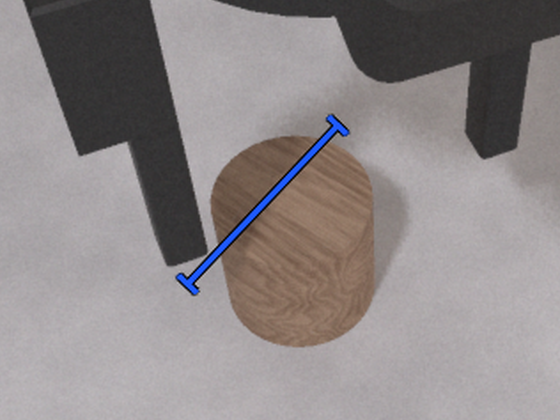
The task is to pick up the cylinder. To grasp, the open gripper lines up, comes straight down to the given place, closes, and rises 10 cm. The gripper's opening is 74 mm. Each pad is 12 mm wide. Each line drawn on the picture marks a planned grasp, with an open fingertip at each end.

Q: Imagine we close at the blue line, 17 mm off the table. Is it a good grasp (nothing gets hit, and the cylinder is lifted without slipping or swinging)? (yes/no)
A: no
